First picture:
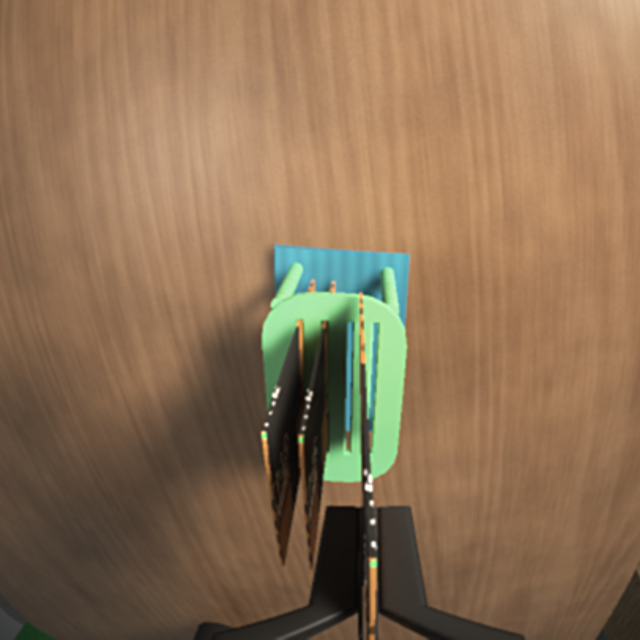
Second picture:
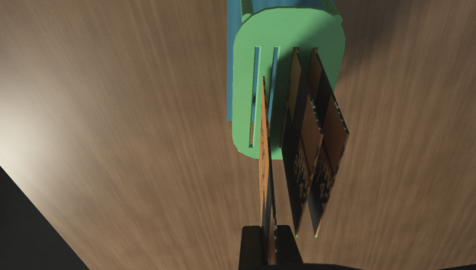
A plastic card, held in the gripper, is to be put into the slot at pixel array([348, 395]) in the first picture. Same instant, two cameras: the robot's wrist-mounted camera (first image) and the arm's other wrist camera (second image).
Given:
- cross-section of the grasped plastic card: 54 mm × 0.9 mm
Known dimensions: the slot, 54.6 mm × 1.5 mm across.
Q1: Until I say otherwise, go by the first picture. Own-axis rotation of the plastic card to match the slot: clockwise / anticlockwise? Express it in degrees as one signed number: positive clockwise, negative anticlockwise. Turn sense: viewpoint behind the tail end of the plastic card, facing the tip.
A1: 2
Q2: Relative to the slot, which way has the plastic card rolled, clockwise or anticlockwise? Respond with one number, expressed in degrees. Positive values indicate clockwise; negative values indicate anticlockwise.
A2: -2
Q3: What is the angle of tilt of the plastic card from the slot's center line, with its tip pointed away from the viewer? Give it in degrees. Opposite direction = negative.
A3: 0
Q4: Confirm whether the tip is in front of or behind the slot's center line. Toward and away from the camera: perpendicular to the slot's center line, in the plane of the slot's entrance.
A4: In front
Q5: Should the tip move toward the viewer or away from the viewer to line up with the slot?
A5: Away
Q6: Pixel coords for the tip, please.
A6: (361, 371)
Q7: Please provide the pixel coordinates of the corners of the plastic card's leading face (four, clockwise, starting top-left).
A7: (359, 297), (362, 297), (362, 431), (360, 431)
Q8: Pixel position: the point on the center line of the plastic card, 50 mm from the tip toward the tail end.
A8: (365, 490)
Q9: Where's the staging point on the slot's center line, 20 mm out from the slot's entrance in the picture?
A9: (345, 434)
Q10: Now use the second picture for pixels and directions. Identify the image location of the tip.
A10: (261, 125)
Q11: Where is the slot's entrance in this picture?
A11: (271, 103)
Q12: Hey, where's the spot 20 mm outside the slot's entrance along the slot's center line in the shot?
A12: (275, 132)
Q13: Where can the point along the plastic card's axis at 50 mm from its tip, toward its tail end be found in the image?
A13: (266, 215)
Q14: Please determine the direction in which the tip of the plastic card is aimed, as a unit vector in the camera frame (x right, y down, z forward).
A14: [0.02, -0.66, 0.75]
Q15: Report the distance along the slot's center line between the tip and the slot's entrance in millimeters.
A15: 2.1 mm
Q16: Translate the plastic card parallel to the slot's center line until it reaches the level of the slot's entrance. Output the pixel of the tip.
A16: (261, 122)
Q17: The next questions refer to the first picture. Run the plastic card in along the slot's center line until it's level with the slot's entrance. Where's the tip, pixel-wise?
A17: (361, 367)
